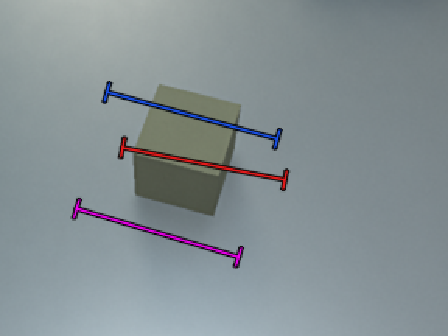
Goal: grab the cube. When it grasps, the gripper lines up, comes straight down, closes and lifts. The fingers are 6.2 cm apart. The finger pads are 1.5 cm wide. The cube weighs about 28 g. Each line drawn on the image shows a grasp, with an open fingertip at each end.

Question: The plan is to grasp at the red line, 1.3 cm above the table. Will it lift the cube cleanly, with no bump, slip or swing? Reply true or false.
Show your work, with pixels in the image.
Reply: Open fingertips: (122, 147) and (284, 179)
Way in: clear.
The fingers overlap it by 1.8 cm from their tips.
Width at the pads: 3.0 cm
Once gripped, the pads press on it head-on.
Weight: about 28 g
Center of mass: (186, 151), 0.2 cm horizontally from the middle of where it's gripped
The pads can hold that.
Answer: true
